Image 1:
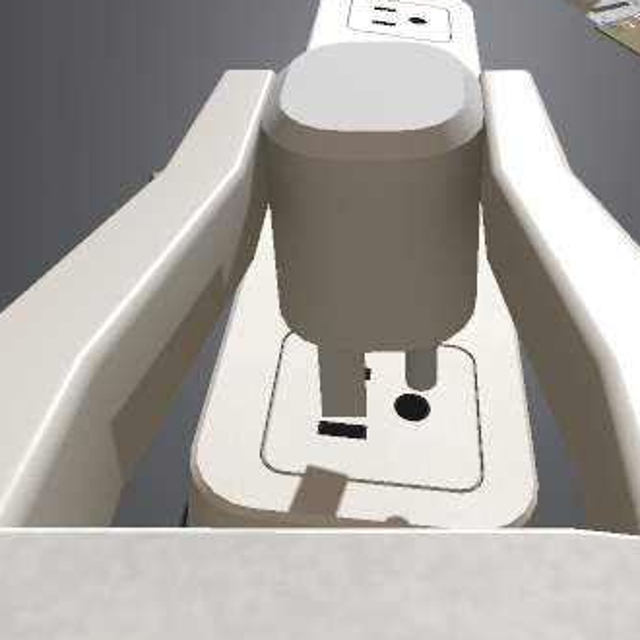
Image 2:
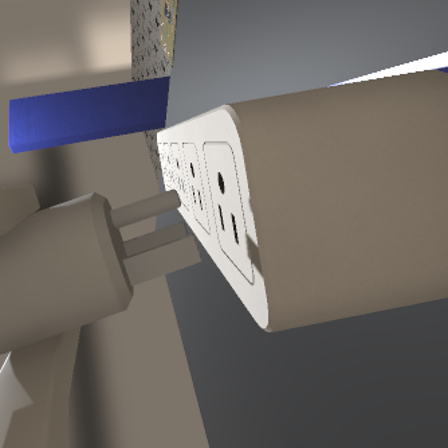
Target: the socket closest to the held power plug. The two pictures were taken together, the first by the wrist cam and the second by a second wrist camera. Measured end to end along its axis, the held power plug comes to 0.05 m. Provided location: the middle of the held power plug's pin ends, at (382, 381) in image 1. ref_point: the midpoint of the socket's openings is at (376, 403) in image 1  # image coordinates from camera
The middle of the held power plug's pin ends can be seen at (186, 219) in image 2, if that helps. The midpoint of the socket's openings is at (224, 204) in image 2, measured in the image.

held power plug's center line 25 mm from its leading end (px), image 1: (378, 248)
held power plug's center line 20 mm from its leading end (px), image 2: (109, 246)
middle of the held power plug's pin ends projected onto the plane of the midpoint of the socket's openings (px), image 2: (233, 211)
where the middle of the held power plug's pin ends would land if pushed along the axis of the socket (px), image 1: (372, 438)

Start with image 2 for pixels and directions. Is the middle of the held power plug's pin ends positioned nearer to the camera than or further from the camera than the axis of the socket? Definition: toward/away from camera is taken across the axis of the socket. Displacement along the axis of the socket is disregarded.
nearer

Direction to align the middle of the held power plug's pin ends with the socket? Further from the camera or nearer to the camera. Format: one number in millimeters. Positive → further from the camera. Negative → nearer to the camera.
+7

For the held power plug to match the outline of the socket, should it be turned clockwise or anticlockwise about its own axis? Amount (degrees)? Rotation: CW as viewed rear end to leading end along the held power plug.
0°

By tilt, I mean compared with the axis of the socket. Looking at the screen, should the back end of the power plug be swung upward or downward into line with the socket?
upward

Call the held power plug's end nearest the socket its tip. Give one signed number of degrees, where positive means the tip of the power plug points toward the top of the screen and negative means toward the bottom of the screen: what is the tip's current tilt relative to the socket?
9

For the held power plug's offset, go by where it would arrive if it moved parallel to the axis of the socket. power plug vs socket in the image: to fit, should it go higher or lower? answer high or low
high

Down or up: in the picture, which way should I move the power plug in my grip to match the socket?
up
